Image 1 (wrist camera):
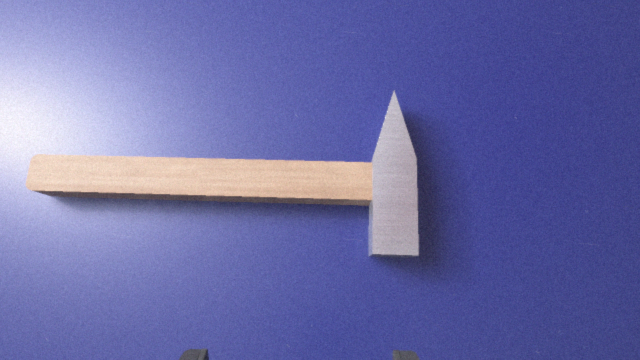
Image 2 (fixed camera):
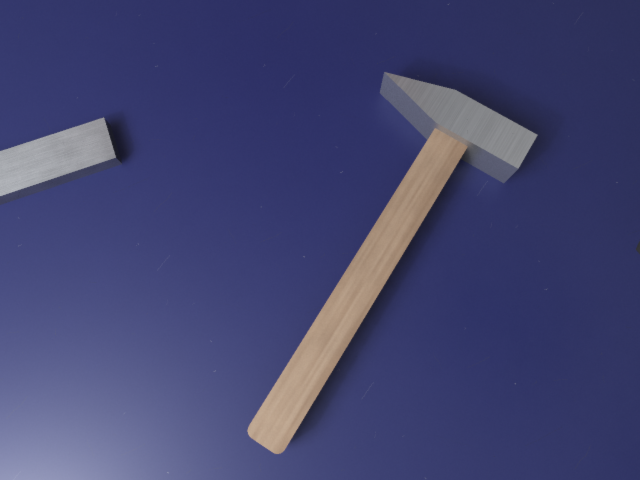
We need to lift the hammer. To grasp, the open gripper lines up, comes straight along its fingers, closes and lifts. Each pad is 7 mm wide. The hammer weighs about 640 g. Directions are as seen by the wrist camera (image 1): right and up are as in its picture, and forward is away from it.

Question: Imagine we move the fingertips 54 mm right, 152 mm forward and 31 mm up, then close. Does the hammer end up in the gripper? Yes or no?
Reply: Yes

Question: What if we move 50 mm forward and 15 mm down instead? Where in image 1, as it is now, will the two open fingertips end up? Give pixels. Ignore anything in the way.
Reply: (238, 343) and (372, 344)
